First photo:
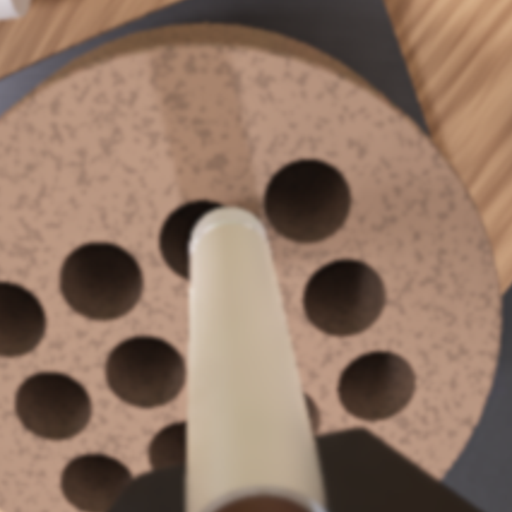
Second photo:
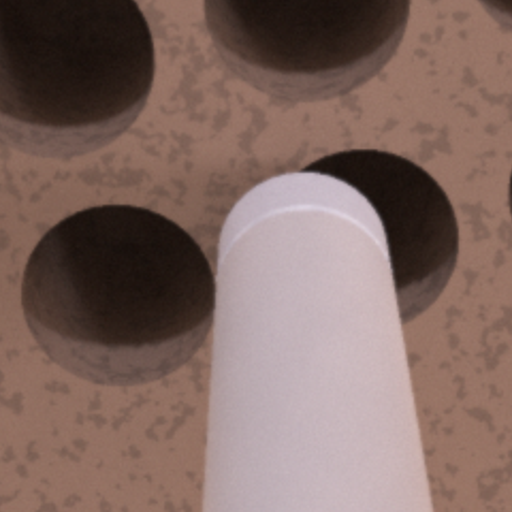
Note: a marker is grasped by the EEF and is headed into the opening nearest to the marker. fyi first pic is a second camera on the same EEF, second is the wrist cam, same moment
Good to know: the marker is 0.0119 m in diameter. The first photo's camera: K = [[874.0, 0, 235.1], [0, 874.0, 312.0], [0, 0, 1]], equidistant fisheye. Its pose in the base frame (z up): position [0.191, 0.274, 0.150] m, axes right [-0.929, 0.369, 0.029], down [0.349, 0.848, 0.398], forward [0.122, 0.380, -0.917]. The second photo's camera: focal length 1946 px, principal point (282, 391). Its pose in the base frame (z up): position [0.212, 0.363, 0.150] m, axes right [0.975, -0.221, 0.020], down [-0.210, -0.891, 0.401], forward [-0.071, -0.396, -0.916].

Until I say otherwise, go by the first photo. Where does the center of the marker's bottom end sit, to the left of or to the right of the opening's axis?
right
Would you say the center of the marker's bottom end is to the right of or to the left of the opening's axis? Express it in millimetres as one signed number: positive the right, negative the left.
4
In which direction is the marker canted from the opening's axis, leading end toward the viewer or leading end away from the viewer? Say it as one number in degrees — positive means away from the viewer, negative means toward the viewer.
0
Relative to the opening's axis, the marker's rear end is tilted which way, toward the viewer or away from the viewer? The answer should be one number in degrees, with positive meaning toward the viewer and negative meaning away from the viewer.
0
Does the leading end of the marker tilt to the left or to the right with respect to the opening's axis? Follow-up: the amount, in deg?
left, 1°
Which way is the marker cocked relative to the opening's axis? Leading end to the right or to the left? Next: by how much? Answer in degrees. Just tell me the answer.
left, 1°
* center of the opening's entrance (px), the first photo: (202, 242)
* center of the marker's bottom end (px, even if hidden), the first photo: (229, 241)
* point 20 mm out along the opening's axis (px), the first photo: (201, 288)
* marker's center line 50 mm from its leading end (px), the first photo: (244, 392)
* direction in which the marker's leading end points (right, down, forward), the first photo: [-0.04, -0.39, 0.92]
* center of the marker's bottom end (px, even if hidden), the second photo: (302, 248)
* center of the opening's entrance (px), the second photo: (360, 243)
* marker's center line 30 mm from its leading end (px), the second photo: (312, 426)
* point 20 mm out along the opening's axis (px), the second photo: (379, 350)
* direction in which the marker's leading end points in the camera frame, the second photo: [-0.01, -0.41, 0.91]
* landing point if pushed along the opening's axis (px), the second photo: (301, 241)
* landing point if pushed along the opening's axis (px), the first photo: (228, 238)
